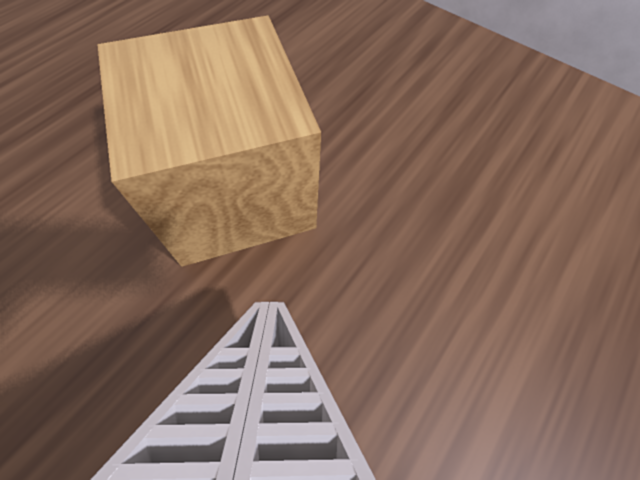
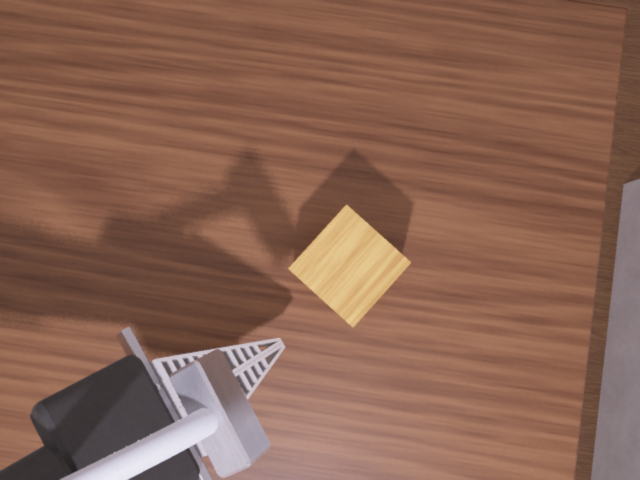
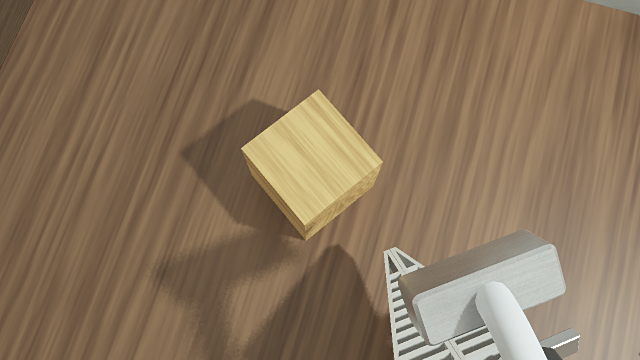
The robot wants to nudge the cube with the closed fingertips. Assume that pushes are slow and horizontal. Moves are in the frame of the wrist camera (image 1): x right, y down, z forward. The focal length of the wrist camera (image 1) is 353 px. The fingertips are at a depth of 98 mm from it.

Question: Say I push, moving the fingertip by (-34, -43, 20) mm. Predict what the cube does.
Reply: It slides, and turns clockwise by about 20° (seen from above).

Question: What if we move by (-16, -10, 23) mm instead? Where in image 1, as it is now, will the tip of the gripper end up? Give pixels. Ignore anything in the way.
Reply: (232, 278)

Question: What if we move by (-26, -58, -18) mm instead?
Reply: (145, 84)
